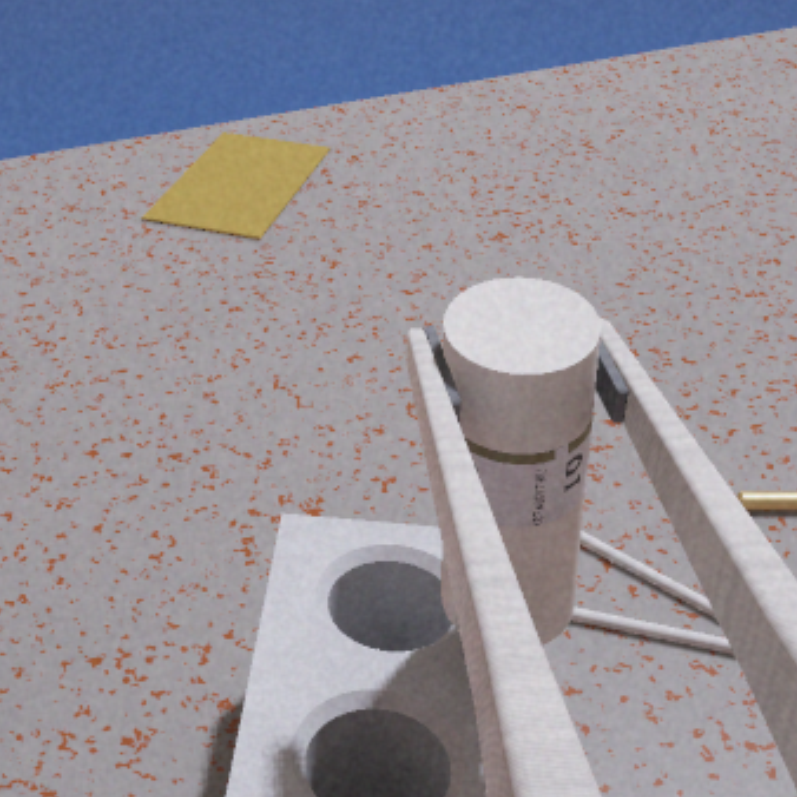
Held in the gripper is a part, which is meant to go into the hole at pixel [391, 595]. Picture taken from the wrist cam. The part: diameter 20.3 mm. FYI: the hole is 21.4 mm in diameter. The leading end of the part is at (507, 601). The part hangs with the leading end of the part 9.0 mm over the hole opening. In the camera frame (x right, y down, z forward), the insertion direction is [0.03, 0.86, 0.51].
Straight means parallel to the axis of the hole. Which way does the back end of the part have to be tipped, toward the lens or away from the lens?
Away from the lens

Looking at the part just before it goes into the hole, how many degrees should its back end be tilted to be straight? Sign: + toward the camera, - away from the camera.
-7°

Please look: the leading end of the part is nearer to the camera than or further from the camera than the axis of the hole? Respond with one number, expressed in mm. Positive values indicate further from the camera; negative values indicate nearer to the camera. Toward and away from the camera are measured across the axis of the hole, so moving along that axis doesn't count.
-8

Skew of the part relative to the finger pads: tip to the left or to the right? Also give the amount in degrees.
right, 4°

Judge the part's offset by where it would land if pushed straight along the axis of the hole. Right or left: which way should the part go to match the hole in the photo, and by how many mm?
Left, 18 mm

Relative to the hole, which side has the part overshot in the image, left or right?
Right

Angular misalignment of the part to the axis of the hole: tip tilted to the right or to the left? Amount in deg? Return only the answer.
right, 2°
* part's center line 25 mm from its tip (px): (512, 488)
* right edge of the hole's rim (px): (456, 603)
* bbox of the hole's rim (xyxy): [327, 552, 456, 642]
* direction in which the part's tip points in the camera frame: [0.09, 0.80, 0.60]
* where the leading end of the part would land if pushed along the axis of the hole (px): (502, 643)
